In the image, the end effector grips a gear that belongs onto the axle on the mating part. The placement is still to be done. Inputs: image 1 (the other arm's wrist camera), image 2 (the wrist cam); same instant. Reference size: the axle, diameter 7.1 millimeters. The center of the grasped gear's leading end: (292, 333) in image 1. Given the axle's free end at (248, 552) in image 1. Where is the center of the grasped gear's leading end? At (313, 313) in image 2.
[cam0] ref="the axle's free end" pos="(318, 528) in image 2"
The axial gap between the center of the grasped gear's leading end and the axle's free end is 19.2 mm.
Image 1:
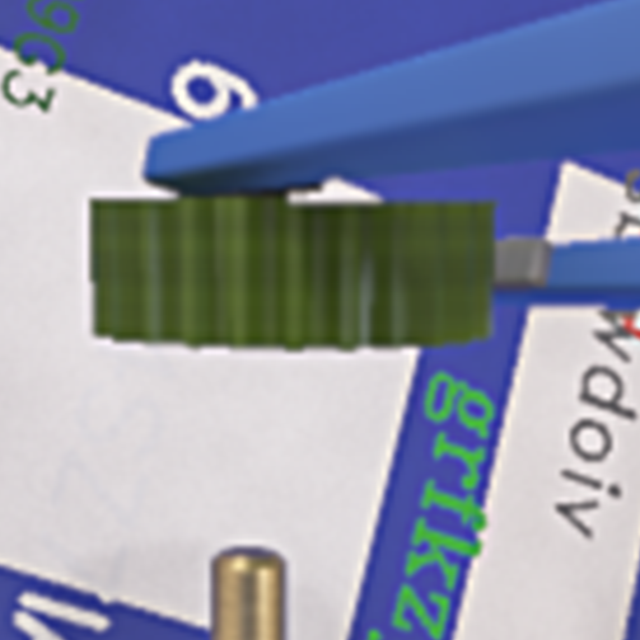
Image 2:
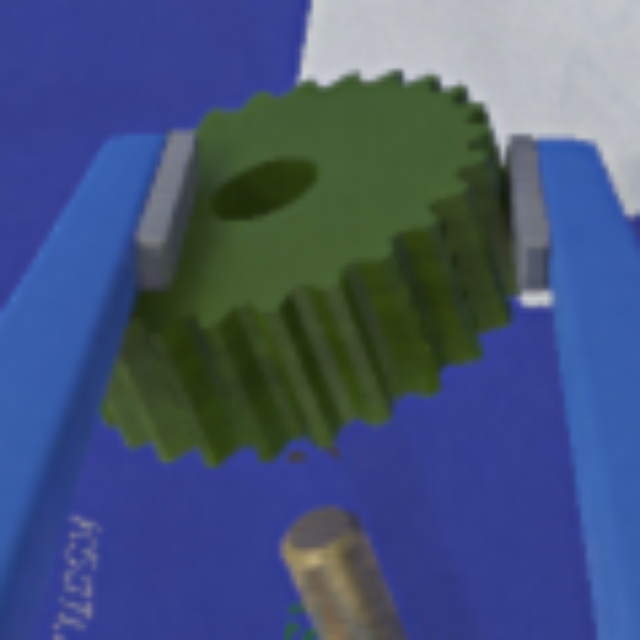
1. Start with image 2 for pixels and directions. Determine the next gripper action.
Move the gear 6 mm left. Then guide it straight on.
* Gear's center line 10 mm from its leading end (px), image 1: (292, 220)
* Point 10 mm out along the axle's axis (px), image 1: (247, 442)
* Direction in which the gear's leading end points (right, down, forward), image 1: [-0.01, 0.97, 0.23]
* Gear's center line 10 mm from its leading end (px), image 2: (271, 208)
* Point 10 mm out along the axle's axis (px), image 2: (278, 434)
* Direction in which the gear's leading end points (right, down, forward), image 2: [0.29, 0.86, 0.41]
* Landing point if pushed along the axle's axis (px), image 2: (386, 498)
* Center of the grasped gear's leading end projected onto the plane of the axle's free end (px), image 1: (291, 541)
